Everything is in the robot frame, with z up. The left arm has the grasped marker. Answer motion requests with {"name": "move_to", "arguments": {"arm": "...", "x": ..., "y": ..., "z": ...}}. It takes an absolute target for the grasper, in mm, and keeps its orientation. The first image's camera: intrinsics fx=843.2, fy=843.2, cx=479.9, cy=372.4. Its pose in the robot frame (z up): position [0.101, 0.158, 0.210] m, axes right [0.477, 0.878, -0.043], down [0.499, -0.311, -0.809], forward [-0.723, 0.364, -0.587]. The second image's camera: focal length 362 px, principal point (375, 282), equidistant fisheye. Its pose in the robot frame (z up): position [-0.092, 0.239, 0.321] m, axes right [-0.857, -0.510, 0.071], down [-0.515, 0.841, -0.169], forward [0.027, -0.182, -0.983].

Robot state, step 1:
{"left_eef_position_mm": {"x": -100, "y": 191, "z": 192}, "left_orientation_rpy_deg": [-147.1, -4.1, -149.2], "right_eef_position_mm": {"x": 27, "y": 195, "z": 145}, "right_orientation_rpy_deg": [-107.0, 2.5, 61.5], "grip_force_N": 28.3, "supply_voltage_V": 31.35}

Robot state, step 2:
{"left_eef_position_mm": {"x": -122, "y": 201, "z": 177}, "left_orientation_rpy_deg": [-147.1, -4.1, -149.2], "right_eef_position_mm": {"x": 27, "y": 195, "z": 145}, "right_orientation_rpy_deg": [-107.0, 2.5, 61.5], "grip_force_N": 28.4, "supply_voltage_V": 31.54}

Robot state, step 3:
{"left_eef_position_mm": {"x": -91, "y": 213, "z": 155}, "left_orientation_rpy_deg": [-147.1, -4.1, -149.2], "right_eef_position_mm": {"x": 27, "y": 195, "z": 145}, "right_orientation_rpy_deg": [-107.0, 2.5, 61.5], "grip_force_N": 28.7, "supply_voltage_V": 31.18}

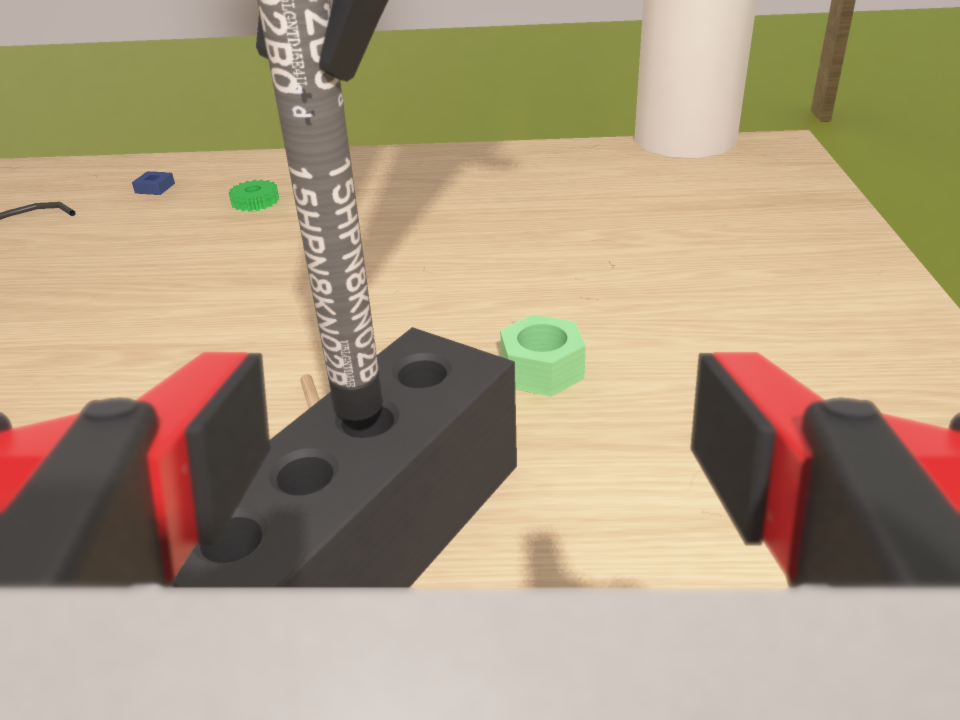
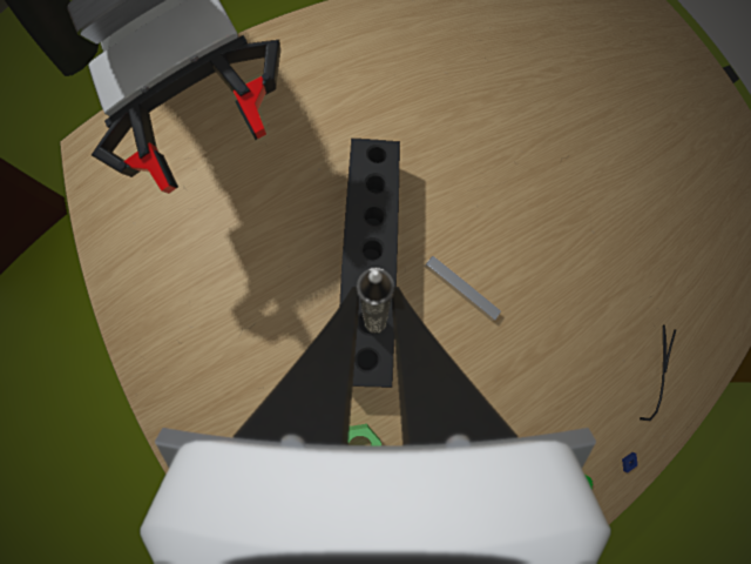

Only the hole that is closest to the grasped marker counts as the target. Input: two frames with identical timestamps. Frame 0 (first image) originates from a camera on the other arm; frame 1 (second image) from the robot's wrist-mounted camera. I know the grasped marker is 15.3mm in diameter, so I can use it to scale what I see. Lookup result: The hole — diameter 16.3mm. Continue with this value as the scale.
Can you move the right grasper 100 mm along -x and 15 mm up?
{"name": "move_to", "arguments": {"arm": "right", "x": -73, "y": 195, "z": 160}}
